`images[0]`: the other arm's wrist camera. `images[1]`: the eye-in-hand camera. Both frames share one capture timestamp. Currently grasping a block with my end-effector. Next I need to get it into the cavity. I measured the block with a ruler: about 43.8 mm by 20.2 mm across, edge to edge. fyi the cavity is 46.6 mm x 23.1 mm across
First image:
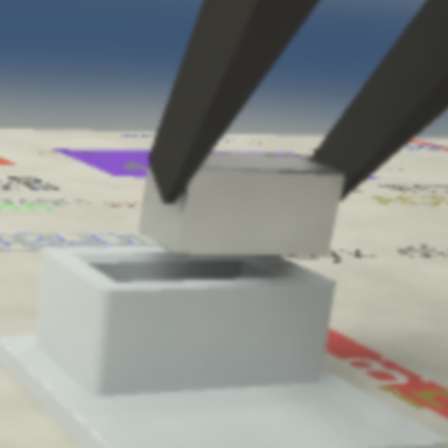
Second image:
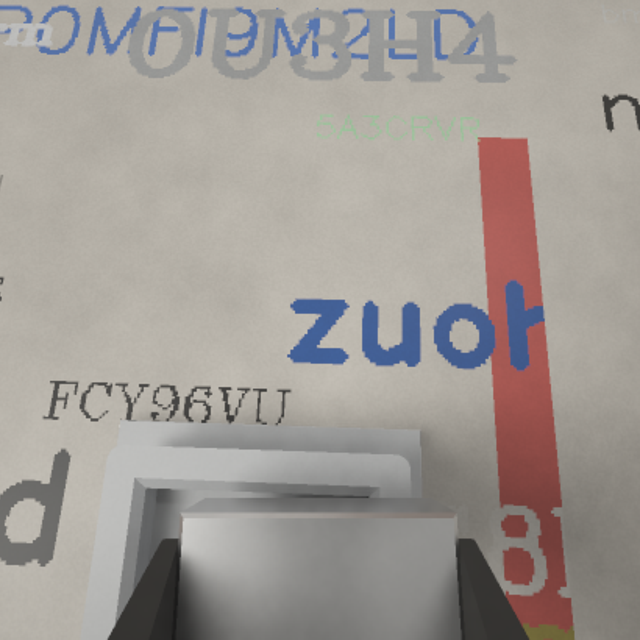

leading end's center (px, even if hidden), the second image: (318, 555)

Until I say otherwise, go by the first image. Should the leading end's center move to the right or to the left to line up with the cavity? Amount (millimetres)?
10.8 mm left

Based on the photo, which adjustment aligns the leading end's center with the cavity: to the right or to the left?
left

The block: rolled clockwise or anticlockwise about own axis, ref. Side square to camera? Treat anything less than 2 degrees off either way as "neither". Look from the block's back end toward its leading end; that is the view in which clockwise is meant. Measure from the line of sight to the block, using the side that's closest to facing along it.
anticlockwise
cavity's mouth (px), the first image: (185, 265)
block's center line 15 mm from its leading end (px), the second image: (318, 574)

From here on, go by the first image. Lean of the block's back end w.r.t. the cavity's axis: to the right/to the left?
right

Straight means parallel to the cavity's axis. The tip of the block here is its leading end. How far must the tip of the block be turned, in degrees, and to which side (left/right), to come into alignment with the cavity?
3 degrees, right

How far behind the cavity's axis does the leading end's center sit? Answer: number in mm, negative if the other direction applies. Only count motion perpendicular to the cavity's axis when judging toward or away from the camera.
+8.0
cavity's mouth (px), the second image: (251, 556)

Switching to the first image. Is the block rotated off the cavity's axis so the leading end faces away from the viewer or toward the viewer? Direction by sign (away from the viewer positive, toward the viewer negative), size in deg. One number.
+1
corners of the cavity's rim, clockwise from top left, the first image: (81, 255), (243, 252), (292, 275), (120, 280)
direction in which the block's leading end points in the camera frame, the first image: [-0.11, 0.94, 0.31]

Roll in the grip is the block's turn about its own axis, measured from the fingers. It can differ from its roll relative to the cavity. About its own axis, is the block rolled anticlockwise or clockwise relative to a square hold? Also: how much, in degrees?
0 degrees
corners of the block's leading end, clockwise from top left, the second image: (209, 501), (427, 501), (433, 611), (203, 611)
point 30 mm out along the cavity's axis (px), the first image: (200, 145)
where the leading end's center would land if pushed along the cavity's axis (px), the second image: (319, 551)
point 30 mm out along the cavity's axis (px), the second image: (221, 590)
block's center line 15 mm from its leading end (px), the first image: (242, 187)

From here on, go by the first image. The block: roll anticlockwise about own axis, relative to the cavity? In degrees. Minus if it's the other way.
+2
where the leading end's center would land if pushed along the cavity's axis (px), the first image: (230, 263)
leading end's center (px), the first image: (232, 245)
